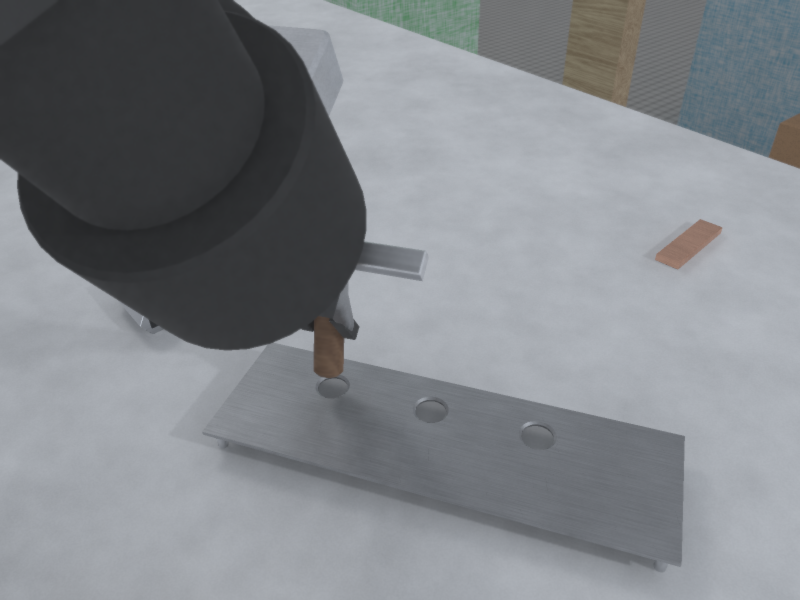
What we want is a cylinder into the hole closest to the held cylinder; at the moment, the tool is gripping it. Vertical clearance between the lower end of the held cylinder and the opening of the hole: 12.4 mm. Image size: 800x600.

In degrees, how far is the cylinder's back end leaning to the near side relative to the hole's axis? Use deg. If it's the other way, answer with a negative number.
-23
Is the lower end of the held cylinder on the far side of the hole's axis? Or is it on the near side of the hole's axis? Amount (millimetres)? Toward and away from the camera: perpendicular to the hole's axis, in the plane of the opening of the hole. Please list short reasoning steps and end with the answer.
Tip at (328, 373), hole at (332, 386)
Gap along the axis ≈ 12.4 mm
Pushed straight in, it lands at (330, 392)
Its miss has a component of 5.7 px to the near side
Scale that way ≈ 1.41 px/mm
Offset = 5.7 / 1.41 = 4.0 mm
=> 4.0 mm to the near side
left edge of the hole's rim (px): (317, 387)
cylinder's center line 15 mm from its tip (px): (329, 344)
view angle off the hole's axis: 46°
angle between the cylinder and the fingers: 56°
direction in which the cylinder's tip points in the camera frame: [-0.04, 0.97, 0.24]
